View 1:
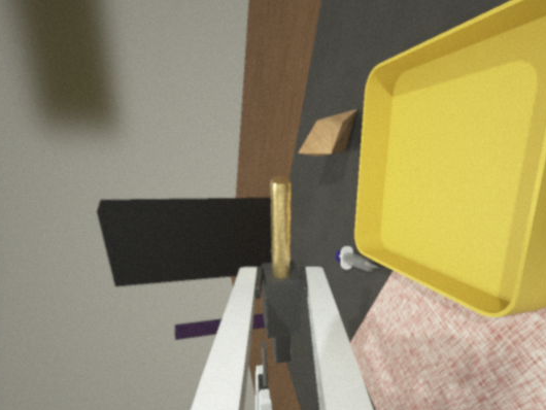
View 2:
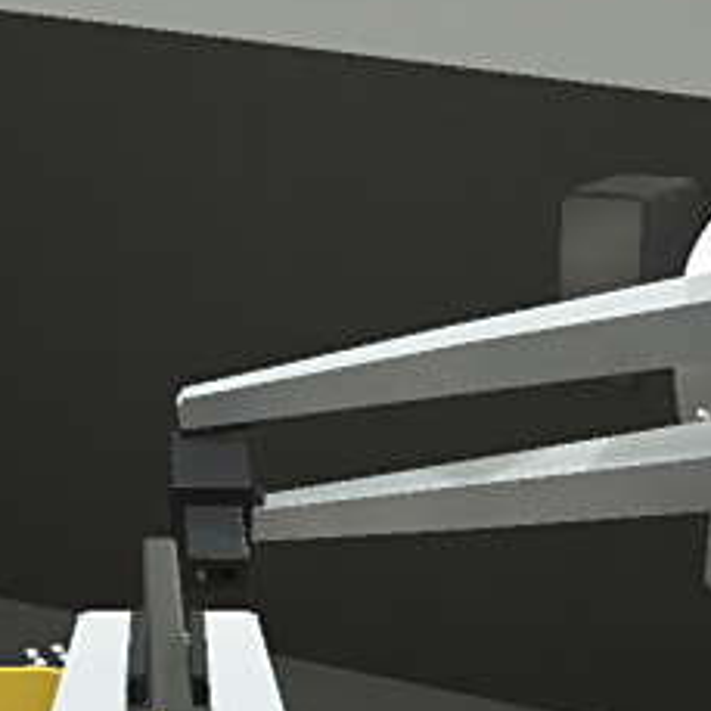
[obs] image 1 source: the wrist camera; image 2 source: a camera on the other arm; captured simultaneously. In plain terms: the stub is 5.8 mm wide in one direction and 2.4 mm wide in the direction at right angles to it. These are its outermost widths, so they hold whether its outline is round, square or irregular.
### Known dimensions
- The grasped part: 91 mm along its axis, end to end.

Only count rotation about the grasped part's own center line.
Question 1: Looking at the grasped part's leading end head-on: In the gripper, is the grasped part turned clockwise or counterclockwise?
Clockwise
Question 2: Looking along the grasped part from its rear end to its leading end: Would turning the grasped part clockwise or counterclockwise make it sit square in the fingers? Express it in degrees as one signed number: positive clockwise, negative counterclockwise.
+10
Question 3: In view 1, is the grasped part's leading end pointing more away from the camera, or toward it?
Away
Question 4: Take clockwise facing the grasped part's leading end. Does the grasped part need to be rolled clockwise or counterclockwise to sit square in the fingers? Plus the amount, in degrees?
Counterclockwise, 10 deg
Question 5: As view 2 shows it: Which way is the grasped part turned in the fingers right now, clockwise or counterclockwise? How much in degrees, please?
Clockwise, 10 deg
